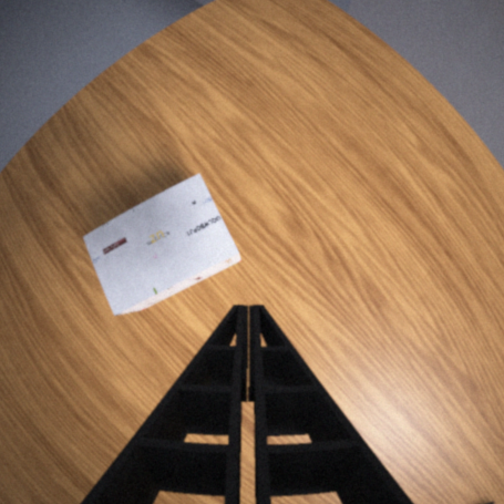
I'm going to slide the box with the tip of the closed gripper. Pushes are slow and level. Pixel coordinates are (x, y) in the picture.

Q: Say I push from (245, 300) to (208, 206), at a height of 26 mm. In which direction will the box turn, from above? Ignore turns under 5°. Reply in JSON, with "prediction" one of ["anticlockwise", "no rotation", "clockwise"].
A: {"prediction": "anticlockwise"}
